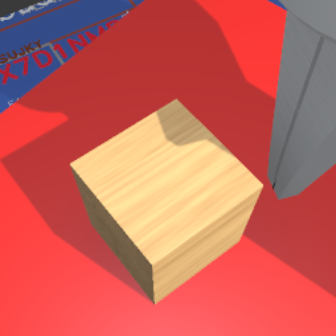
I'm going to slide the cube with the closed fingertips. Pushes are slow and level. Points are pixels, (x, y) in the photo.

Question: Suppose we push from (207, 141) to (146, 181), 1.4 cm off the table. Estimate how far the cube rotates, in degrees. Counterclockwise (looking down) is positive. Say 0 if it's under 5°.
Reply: 33
